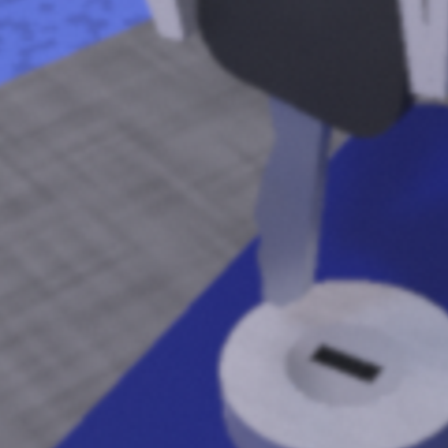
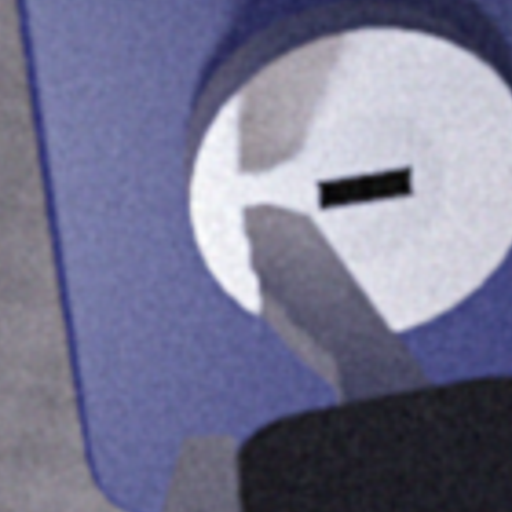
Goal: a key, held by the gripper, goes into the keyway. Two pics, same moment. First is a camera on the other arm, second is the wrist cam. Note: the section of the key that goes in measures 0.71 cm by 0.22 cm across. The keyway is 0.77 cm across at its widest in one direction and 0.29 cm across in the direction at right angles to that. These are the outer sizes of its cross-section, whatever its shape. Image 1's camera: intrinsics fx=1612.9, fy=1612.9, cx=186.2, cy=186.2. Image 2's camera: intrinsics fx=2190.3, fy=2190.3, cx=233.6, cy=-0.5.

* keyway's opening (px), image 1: (346, 364)
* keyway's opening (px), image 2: (364, 188)
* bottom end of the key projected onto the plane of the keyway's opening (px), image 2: (244, 189)
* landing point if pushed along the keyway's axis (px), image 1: (278, 326)
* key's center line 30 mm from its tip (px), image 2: (397, 432)
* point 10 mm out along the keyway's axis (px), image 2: (393, 252)
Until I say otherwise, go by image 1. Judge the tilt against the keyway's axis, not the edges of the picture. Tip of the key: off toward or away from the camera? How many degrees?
Away, 5°
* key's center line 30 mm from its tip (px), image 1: (300, 82)
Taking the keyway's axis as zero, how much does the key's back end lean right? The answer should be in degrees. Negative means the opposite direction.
7
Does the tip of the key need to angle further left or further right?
Further right
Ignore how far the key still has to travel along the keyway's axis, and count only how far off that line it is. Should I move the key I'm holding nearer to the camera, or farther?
I should move it nearer.
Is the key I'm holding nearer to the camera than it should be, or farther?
It's farther than it should be.
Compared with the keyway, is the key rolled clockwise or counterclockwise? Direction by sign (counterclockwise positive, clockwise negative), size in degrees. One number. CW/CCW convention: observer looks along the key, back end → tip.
-4
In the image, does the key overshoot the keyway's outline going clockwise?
Yes.
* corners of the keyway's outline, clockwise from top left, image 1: (321, 343), (384, 368), (371, 384), (307, 360)
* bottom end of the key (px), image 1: (276, 298)
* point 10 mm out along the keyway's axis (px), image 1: (343, 293)
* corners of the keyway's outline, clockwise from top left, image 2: (314, 179), (412, 164), (414, 196), (317, 212)
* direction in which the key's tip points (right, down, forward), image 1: [-0.04, 0.74, 0.67]
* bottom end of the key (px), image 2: (253, 215)
